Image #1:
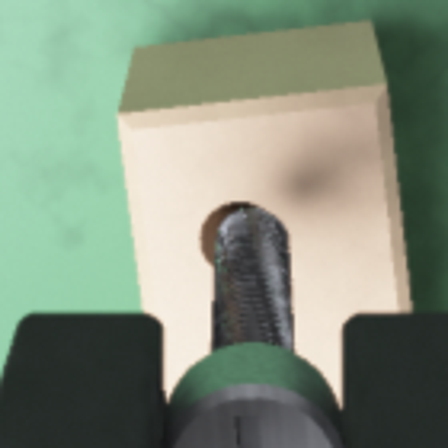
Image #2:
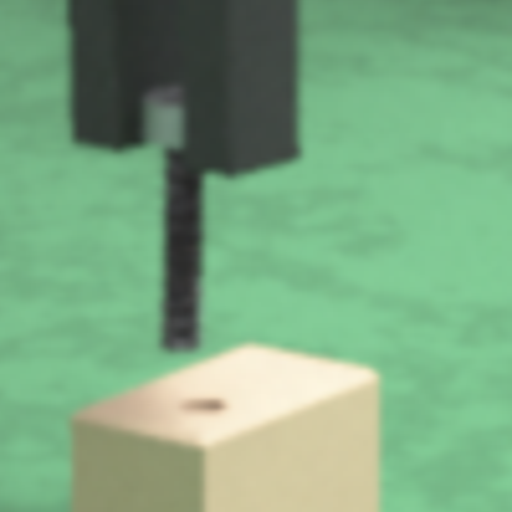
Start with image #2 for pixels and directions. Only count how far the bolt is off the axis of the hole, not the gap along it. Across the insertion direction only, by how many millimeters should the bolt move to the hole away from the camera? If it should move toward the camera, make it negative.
+1.4 mm

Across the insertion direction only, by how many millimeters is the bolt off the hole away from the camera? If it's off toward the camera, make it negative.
-1.4 mm

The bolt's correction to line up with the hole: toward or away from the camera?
Away

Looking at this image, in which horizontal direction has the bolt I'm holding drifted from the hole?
To the left.

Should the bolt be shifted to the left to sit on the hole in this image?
No

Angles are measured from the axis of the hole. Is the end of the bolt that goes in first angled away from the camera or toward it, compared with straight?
toward

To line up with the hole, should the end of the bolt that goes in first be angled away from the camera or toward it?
away

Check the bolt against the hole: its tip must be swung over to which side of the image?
Right

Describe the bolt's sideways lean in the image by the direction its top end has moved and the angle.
Right, 1.8°

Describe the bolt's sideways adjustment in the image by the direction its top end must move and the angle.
Left, 1.8°
